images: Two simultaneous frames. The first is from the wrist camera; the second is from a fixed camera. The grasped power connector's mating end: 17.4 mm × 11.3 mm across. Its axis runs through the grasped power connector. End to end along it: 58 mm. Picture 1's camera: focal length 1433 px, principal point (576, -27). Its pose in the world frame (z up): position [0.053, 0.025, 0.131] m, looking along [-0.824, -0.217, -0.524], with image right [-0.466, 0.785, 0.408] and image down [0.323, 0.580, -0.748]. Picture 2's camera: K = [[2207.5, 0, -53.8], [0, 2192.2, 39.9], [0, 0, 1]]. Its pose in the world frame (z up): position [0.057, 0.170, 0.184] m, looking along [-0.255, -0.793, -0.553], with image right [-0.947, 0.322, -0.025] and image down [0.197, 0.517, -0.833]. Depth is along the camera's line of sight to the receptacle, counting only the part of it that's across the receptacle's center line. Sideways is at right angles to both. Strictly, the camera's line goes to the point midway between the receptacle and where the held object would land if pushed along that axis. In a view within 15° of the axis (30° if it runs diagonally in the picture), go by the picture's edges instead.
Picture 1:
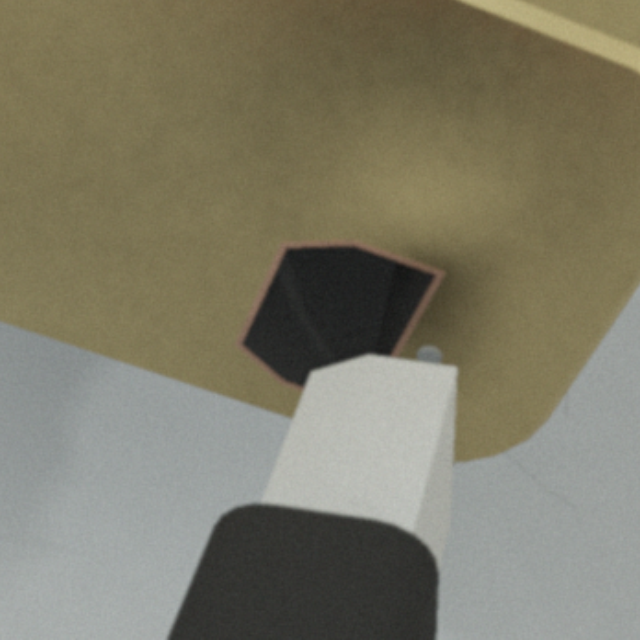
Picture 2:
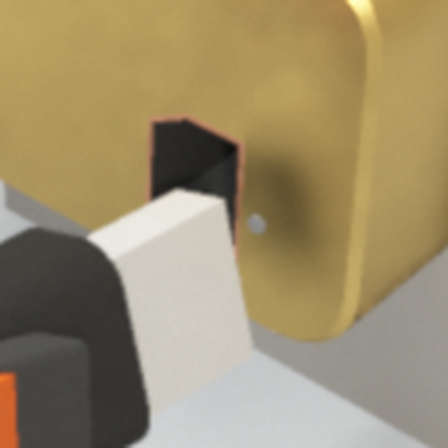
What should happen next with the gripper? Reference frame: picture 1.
Swing the grasped power connector's tail end 4 degrees right and 4 degrees to the far side, pivoting on its tip. Roll it 20 degrees clockwise, as seen from its tail end. Shift the grasped power connector 6.2 mm left and 4.0 mm to the near side. Then guide it straight in.
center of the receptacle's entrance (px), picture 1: (331, 320)
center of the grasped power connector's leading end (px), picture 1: (383, 436)
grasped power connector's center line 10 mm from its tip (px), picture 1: (351, 540)
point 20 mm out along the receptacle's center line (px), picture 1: (273, 536)
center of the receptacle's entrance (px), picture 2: (193, 189)
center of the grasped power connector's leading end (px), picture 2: (201, 268)
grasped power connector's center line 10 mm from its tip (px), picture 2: (132, 306)
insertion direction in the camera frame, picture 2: [0.70, -0.41, 0.59]
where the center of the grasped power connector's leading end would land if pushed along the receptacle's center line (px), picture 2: (242, 237)
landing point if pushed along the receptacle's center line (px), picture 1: (397, 368)
